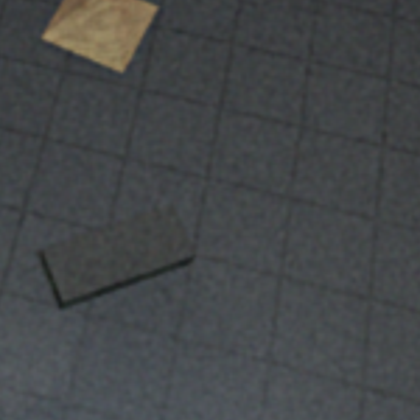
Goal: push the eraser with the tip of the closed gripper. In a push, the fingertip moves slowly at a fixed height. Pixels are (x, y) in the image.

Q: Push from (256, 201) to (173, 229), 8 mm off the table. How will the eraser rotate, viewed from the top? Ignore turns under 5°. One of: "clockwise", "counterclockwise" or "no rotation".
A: no rotation
